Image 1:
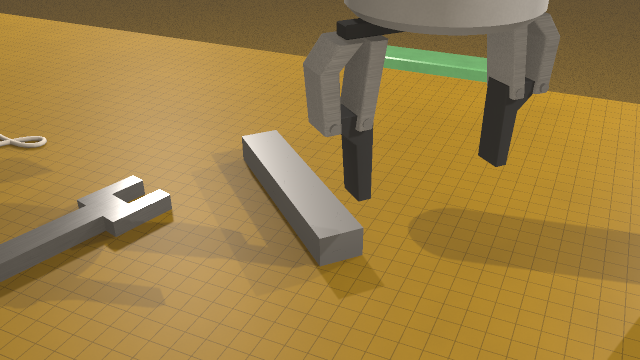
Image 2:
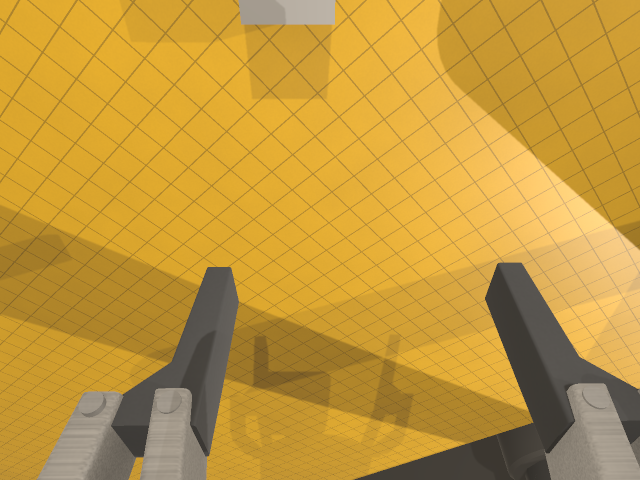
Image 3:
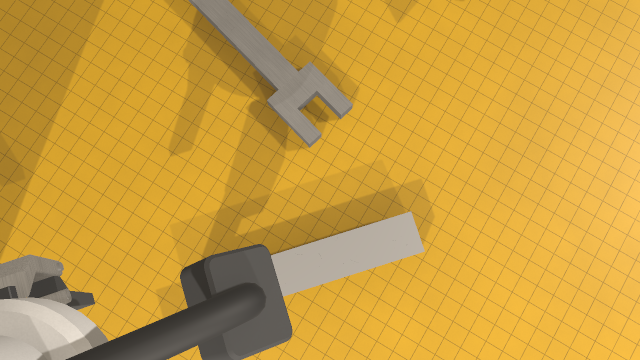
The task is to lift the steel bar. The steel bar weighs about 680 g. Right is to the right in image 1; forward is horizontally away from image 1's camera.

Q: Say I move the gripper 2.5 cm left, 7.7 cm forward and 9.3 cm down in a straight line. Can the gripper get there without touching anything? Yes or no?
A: No
